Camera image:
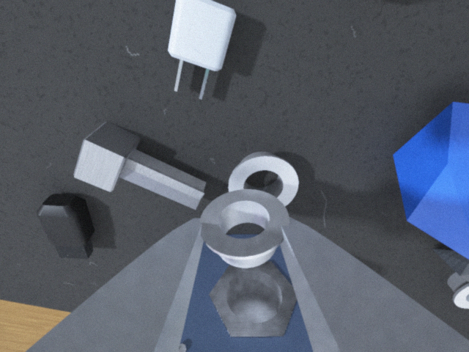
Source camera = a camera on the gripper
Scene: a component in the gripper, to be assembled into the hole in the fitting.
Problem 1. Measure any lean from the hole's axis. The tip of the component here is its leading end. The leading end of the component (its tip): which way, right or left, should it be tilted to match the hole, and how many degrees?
Left, 5°
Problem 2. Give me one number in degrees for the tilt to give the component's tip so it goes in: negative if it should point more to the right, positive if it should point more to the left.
+5°
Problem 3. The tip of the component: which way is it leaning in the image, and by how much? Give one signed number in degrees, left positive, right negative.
-5°
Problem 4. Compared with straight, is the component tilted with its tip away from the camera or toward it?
It's tilted with its tip away from the camera.
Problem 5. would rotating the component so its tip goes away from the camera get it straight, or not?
no
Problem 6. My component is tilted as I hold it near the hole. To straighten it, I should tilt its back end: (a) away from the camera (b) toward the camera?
a
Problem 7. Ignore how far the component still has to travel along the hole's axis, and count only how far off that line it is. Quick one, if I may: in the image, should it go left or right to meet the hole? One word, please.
right
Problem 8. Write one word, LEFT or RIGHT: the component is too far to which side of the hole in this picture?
LEFT
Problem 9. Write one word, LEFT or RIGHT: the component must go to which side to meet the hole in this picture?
RIGHT
